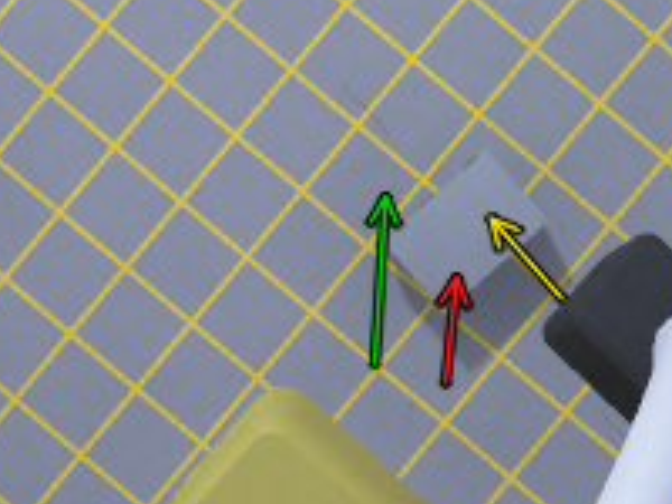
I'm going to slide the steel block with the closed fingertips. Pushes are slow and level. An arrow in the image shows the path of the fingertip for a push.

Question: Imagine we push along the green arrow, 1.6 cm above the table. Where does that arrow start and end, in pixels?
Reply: From (374, 365) to (385, 196)

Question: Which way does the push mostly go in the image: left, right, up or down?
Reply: up

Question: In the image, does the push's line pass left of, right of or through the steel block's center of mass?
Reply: Left of it

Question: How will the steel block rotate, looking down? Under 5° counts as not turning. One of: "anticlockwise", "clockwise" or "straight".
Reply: clockwise
